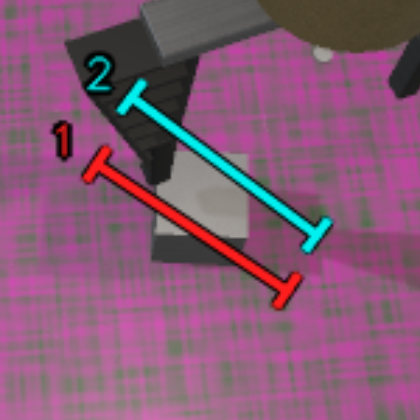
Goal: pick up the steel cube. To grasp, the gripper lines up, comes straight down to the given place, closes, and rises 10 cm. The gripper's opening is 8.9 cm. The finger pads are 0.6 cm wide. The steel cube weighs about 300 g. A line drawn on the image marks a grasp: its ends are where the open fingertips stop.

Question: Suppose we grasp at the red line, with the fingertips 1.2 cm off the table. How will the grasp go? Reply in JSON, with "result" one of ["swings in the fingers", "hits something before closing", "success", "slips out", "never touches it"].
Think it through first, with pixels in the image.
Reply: Open fingertips: (96, 164) and (287, 290)
Way in: clear.
The fingers overlap it by 2.2 cm from their tips.
Width at the pads: 4.1 cm
Once gripped, the pads press on it about 15° from head-on.
Weight: about 300 g
Center of mass: (197, 209), 0.7 cm horizontally from the middle of where it's gripped
The pads can hold that.
Answer: {"result": "success"}
